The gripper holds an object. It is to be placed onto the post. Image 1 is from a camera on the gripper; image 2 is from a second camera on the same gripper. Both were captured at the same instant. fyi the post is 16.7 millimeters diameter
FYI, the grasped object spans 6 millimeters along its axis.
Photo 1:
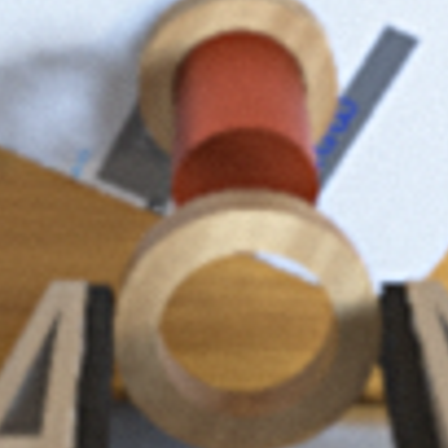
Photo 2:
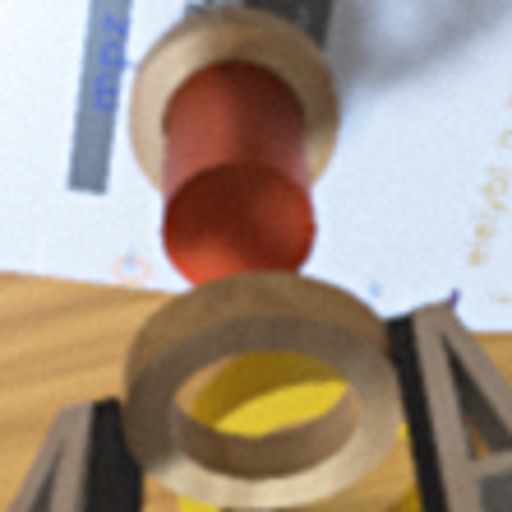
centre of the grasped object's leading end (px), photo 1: [244, 311]
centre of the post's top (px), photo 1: [246, 192]
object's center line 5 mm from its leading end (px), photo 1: [247, 332]
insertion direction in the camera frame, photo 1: [-0.02, -0.53, 0.85]
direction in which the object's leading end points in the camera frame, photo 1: [-0.05, -0.35, 0.94]
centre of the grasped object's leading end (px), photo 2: [260, 371]
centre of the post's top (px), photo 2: [238, 231]
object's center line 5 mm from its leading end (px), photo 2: [263, 411]
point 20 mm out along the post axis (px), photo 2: [243, 336]
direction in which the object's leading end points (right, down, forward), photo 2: [-0.06, -0.68, 0.73]
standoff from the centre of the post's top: 24.8 mm
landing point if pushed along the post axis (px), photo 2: [251, 237]
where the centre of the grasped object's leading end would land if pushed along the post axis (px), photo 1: [236, 184]

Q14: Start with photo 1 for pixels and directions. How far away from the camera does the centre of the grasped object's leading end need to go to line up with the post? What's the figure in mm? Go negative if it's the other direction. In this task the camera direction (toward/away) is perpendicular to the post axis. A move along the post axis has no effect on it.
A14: 1.2

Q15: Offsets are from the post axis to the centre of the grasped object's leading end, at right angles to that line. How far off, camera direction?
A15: 1.2 mm too close to the camera.

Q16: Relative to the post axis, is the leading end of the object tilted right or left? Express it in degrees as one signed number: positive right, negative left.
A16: -2

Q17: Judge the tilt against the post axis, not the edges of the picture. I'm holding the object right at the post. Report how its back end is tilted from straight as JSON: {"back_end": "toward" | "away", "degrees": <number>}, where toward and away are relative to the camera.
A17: {"back_end": "toward", "degrees": 11}

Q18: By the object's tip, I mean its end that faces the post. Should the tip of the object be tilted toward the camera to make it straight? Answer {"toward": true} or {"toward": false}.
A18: {"toward": true}
